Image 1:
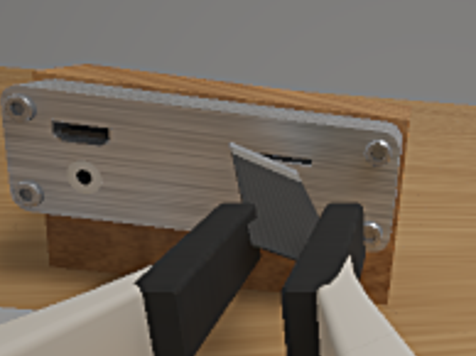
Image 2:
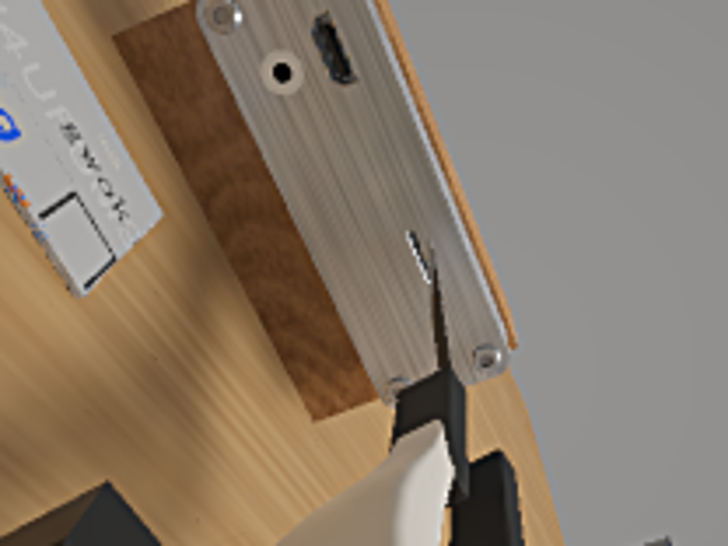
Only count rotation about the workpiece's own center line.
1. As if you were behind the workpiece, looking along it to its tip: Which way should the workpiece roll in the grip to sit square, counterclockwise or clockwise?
counterclockwise
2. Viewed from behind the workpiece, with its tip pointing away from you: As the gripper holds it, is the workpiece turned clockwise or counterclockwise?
clockwise
